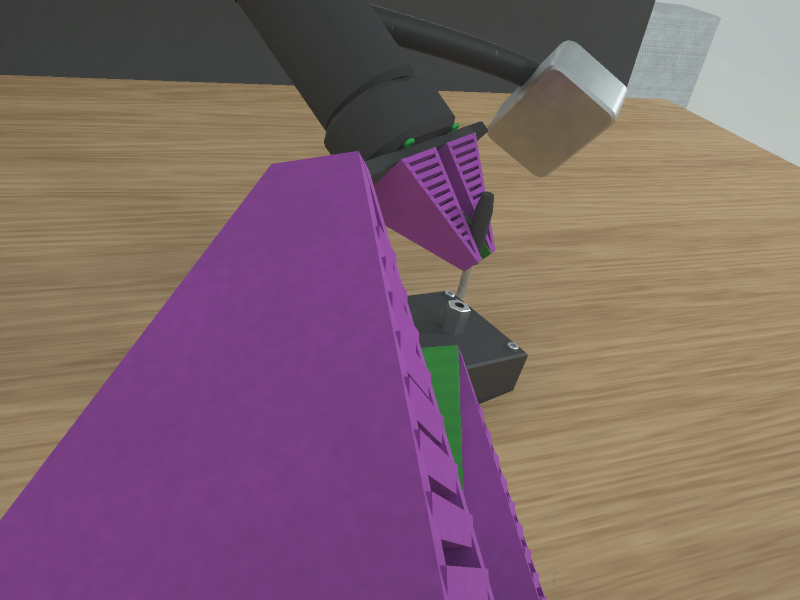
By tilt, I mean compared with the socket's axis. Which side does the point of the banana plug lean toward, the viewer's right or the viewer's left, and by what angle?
The viewer's right, 3.4°
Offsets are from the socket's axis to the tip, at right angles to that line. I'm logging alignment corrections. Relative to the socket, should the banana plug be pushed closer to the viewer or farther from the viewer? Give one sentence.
It should be pushed closer to the viewer.
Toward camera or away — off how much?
2.9 mm away from the camera.
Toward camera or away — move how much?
2.9 mm toward the camera.
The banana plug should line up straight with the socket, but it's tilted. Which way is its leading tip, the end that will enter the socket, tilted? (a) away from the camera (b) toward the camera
a
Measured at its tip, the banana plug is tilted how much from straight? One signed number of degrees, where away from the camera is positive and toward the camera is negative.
+5.2°
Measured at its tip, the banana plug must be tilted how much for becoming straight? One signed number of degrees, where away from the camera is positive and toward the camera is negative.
-5.2°
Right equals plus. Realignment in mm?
1.0 mm
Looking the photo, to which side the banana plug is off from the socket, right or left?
Left
